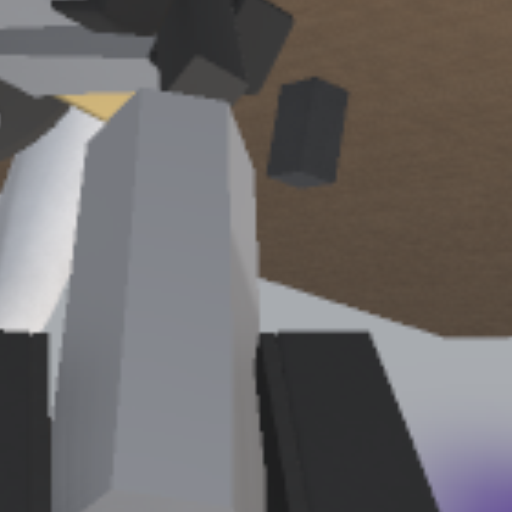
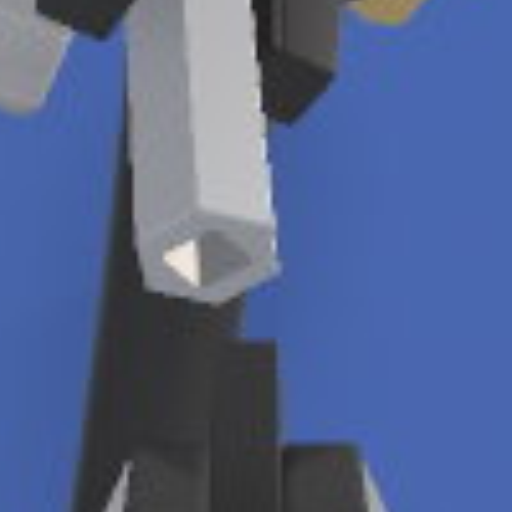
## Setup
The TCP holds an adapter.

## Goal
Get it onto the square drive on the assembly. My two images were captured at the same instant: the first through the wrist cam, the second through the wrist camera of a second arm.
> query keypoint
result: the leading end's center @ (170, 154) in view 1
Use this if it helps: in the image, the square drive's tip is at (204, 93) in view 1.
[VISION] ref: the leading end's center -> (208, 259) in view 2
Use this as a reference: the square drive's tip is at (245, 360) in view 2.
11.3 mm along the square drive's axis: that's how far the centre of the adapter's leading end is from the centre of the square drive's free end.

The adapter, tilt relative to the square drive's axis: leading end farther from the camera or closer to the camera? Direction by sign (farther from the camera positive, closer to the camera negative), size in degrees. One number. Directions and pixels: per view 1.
1.1
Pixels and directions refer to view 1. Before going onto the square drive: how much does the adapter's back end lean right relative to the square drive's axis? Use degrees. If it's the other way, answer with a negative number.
-4.3
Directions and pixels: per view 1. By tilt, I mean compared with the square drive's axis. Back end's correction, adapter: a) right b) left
a
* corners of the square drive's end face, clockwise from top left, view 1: (196, 54), (250, 85), (212, 131), (159, 101)
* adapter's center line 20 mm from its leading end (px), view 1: (165, 296)
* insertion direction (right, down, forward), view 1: [0.00, -0.63, 0.78]
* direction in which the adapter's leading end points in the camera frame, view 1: [0.08, -0.62, 0.78]
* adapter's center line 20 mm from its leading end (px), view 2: (197, 110)
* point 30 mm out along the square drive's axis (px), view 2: (245, 134)
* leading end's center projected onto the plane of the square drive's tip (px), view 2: (206, 350)
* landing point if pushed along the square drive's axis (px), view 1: (164, 87)
